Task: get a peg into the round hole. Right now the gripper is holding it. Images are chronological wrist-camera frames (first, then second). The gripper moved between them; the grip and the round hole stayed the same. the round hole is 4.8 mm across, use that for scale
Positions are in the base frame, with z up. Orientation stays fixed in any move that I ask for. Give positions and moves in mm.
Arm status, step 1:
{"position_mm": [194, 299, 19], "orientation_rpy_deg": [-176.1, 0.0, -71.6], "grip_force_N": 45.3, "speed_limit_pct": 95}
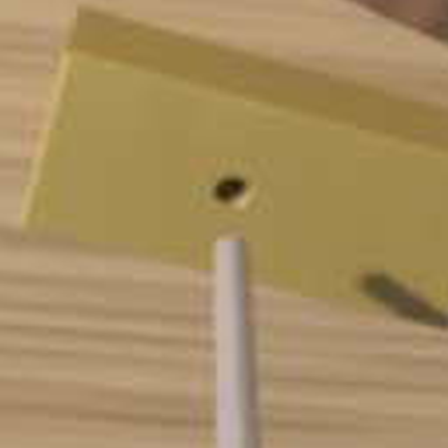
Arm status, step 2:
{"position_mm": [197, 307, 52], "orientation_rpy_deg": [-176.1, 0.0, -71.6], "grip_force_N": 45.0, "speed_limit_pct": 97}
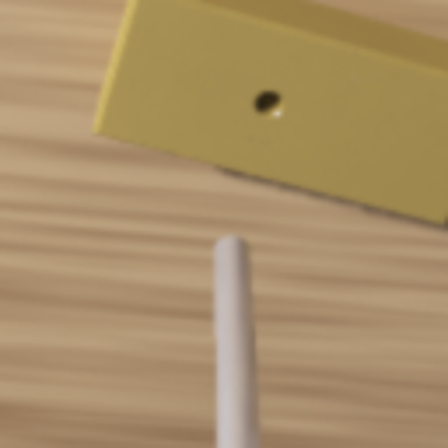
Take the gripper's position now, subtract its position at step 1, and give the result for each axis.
[3, 8, 33]
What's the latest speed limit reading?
97%
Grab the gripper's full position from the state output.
[197, 307, 52]
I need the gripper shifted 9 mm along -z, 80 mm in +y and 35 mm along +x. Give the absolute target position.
[232, 387, 43]
